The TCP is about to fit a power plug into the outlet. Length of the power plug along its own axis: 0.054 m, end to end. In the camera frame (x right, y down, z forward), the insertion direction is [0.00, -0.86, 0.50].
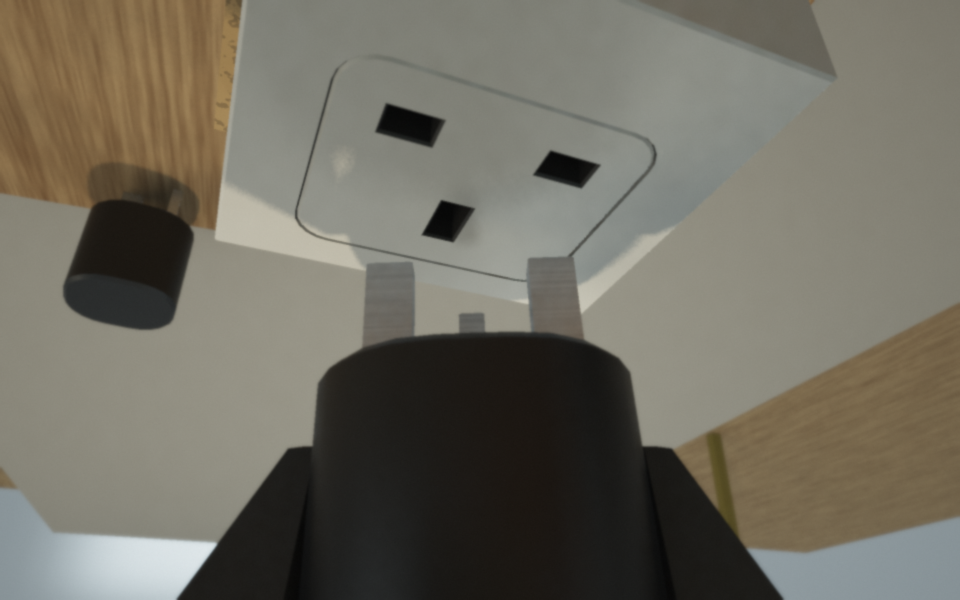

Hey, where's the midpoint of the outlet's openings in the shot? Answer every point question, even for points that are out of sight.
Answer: [465, 192]

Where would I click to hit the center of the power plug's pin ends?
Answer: [471, 299]

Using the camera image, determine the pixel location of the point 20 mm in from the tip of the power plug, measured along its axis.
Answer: [476, 426]

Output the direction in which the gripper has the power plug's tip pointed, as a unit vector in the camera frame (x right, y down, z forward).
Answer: [-0.04, -0.86, 0.50]

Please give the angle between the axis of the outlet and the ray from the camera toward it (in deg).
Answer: 51

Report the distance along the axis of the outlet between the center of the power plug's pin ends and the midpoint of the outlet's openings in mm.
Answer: 9.5 mm

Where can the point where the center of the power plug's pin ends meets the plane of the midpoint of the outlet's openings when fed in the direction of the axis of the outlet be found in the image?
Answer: [471, 248]

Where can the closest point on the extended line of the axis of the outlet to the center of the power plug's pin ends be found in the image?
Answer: [464, 248]

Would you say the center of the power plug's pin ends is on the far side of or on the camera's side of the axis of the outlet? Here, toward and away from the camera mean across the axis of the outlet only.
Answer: far side

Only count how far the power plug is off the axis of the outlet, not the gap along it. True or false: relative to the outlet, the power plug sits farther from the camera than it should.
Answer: True

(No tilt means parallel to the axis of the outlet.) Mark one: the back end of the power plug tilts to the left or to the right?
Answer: right

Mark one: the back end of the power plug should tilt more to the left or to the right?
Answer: left

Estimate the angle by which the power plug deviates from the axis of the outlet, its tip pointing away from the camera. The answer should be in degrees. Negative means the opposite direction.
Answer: 0

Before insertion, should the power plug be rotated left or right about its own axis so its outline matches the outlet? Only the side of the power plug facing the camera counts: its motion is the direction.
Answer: right

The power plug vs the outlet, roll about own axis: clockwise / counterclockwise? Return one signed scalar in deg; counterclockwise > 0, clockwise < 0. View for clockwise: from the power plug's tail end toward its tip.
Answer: 22
